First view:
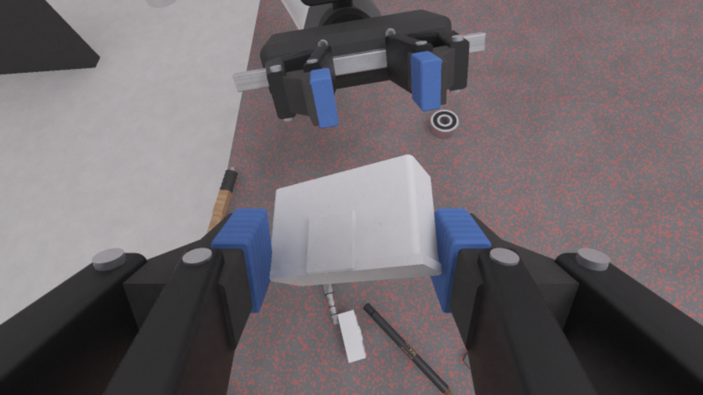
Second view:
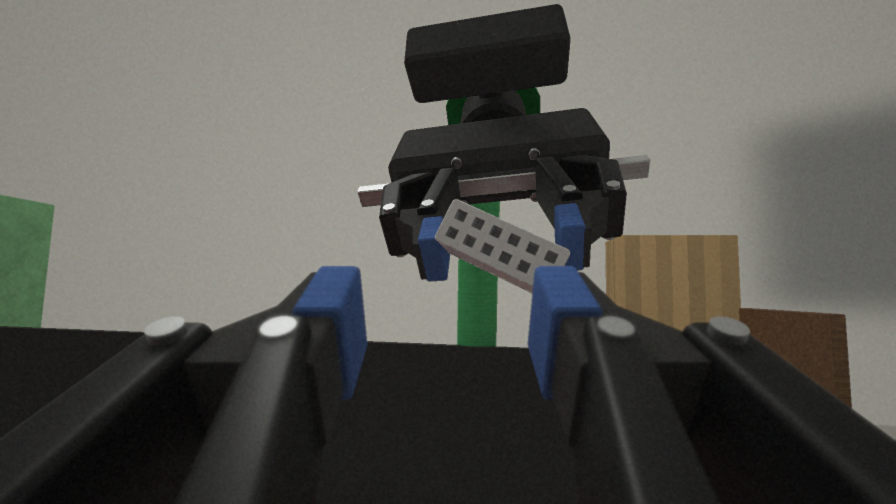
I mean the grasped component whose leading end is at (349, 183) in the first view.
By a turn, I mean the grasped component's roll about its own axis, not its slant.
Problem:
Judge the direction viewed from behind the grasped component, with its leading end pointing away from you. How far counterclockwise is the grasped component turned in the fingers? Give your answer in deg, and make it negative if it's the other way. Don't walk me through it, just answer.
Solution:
30

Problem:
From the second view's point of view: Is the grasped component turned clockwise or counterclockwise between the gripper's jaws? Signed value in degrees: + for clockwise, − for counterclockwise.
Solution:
30

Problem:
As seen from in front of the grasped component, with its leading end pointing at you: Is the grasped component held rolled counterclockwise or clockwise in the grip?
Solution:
Clockwise

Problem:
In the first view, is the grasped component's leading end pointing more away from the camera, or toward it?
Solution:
Away

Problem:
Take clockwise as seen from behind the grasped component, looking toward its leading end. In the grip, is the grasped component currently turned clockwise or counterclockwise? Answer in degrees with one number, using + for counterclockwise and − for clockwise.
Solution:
30
